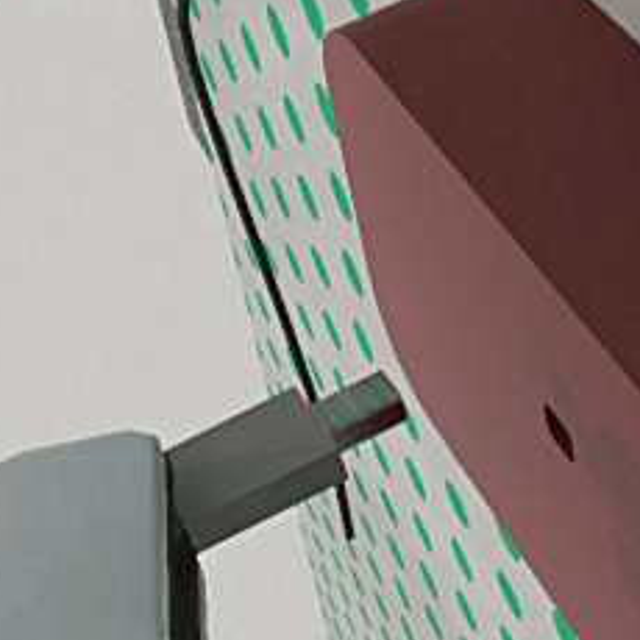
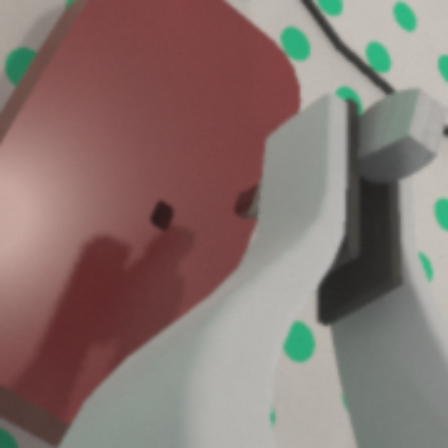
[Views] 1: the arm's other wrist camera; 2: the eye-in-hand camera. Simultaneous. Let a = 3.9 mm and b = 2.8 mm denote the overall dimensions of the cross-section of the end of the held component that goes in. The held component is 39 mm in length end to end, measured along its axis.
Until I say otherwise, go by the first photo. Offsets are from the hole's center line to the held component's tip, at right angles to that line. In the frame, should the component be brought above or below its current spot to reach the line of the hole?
Below
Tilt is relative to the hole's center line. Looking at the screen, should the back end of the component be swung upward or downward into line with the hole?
upward
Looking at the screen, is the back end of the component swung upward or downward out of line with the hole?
downward
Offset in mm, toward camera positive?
2.8 mm
